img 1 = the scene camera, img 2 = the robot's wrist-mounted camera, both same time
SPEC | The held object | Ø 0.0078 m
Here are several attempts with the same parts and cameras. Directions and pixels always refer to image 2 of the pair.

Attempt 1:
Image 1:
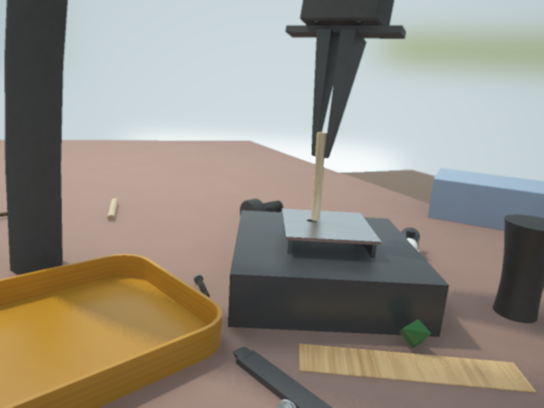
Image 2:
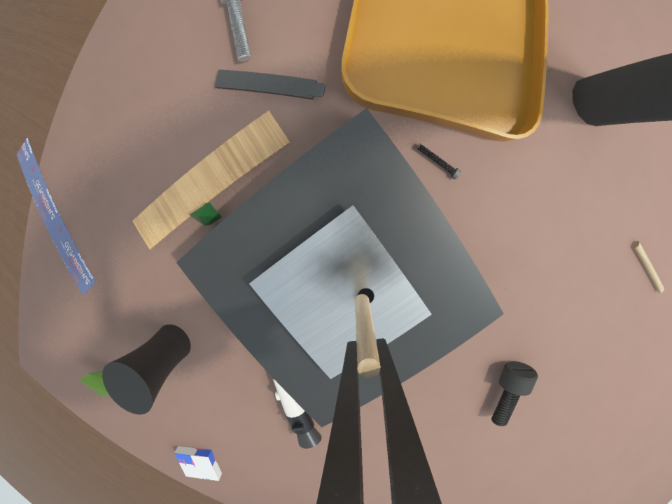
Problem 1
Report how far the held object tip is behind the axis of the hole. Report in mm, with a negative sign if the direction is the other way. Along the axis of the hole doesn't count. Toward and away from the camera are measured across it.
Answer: 2.0
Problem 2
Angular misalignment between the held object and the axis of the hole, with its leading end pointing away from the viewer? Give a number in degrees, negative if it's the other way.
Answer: 2
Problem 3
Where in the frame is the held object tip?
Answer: (361, 301)

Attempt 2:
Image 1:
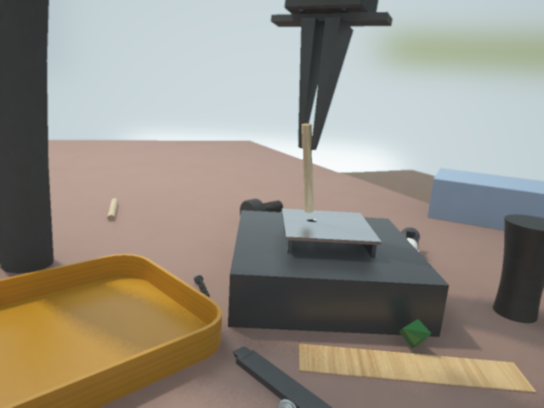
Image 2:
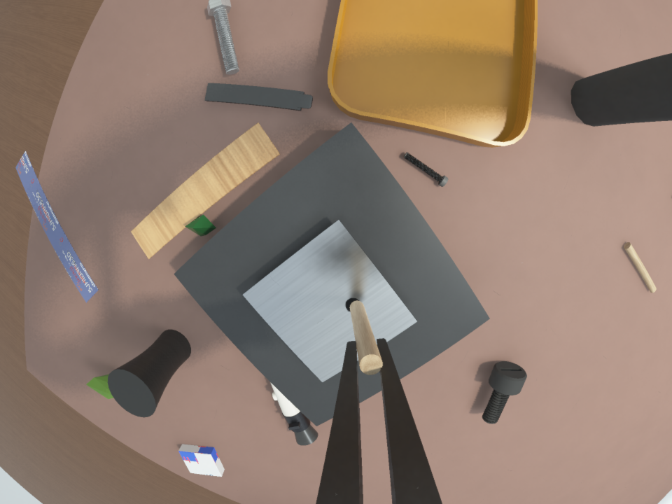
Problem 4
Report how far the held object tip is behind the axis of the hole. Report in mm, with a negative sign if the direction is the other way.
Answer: -2.0
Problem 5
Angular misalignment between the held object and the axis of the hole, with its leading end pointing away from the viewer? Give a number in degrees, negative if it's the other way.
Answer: 7
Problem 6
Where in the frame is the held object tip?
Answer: (357, 307)

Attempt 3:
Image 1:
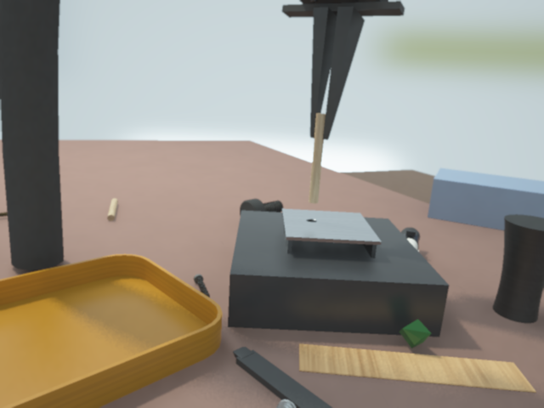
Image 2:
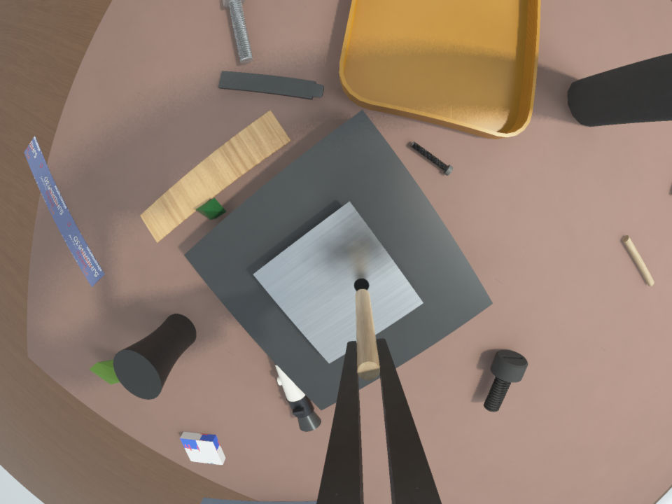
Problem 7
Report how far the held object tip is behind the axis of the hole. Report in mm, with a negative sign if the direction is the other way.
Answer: 0.0
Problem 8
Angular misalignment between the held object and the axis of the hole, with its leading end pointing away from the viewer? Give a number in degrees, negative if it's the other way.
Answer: 0
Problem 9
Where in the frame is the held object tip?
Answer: (362, 295)

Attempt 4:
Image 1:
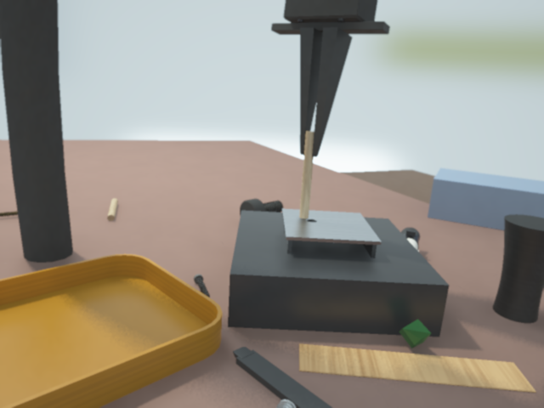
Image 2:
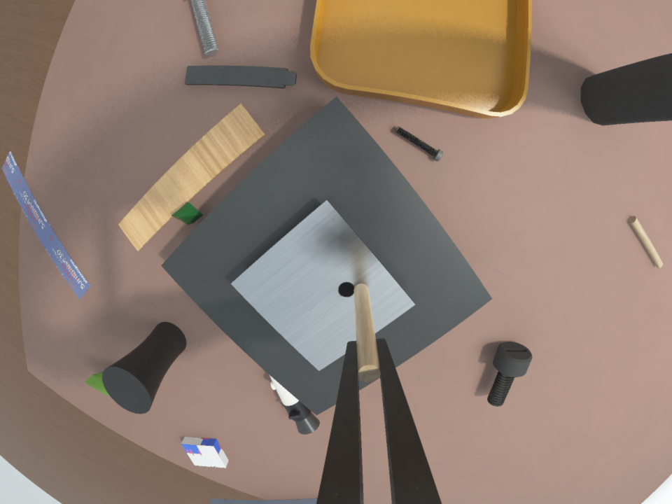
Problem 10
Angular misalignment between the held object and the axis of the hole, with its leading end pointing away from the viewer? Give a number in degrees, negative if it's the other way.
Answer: 0
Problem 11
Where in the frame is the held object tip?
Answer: (361, 290)
